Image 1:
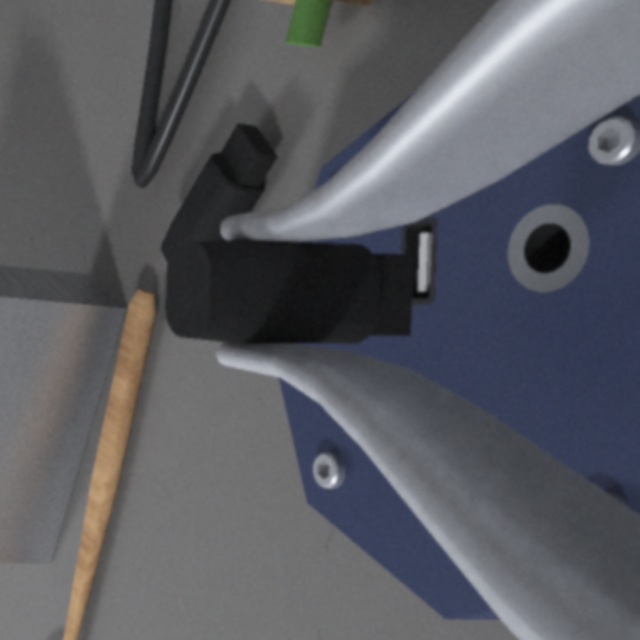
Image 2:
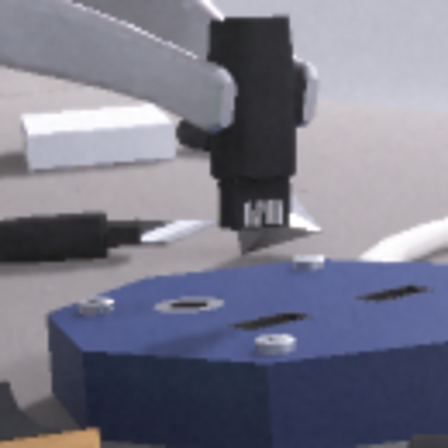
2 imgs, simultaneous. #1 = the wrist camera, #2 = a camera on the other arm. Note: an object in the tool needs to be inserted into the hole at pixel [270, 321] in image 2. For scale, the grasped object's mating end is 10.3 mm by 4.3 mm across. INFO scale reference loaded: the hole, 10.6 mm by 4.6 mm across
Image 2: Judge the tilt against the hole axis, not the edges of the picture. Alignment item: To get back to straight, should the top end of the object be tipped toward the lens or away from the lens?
The top end should be tipped 4° toward the lens.

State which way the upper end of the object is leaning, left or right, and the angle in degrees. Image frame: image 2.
Right, 2 degrees

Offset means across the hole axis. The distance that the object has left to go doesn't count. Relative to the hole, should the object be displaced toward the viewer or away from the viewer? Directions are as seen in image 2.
Toward the viewer

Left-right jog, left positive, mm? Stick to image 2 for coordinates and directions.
-1.2 mm
